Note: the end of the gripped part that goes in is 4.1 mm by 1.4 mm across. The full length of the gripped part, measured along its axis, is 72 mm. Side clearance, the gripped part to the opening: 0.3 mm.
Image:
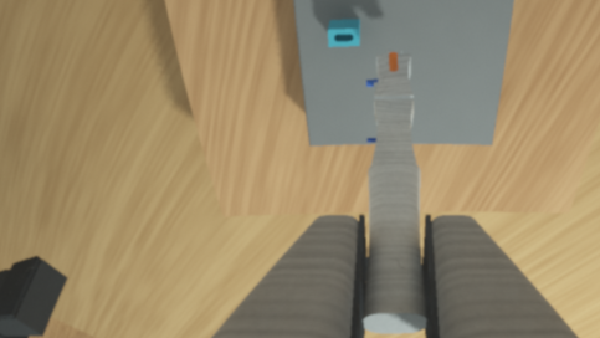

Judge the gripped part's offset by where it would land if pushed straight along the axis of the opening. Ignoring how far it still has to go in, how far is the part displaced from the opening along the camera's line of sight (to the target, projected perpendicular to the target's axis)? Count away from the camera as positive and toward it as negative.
+2.8 mm
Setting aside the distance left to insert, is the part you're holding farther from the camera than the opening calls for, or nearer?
Farther
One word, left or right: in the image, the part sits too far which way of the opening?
right
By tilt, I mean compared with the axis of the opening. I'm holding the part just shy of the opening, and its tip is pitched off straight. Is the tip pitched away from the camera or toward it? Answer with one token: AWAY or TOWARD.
TOWARD
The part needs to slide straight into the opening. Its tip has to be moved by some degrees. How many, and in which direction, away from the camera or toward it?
7 degrees, away from the camera.
